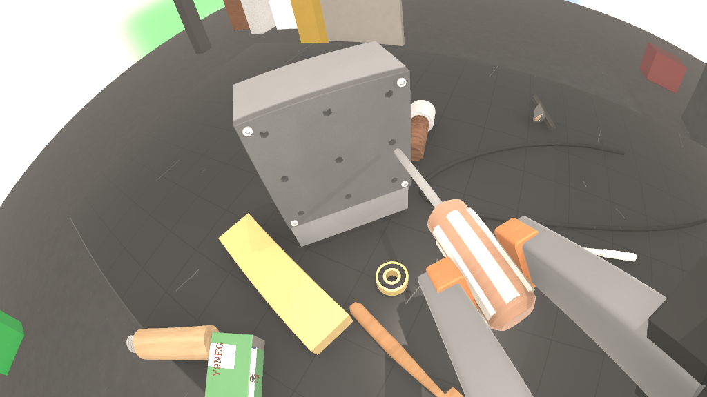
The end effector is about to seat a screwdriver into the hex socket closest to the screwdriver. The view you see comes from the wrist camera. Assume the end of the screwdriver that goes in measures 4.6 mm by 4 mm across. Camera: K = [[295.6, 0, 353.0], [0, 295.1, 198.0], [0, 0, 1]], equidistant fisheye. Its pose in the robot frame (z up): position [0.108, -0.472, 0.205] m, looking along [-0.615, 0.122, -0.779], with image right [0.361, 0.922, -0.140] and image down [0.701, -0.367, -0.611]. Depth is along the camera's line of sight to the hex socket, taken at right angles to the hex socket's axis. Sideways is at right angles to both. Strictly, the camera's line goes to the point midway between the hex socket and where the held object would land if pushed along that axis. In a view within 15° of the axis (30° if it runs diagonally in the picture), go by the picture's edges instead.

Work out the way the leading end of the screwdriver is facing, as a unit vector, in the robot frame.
[-0.99, 0.06, -0.15]
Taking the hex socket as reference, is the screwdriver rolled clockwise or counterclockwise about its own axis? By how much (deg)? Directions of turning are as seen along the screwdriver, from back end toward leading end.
Can't tell exactly from this view: probably between 17° clockwise and 27° counterclockwise. A closer look or another angle would help.
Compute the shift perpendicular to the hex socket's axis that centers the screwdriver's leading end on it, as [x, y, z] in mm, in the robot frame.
[0.0, 0.1, 1.6]
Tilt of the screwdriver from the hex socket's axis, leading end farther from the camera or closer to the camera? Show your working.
Leading end at (397, 151)
50 mm back along its center line: (437, 203)
If it were straight, that would be at (437, 213)
The difference has a component of 7.1 px closer to the camera
At about 0.97 px/mm, that's 7.1 / 0.97 = 7.3 mm
Its back end leans asin(7.3 / 50) = 8° that way, so its leading end points farther from the camera
=> farther
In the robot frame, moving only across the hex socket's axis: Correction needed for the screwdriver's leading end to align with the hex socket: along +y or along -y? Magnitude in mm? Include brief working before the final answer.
Move right ≈ 0.6 mm, along [0.04, 0.92, 0.38]
Move farther from the camera ≈ -1.4 mm, along [0.02, 0.38, -0.92]
y: 0.6 × 0.92 + -1.4 × 0.38 = 0.0 mm
=> 0.0 mm
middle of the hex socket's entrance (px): (392, 142)
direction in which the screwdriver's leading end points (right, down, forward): [-0.28, -0.62, 0.73]
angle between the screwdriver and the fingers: 32°
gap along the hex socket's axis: 7.0 mm
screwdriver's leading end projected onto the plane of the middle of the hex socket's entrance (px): (392, 144)
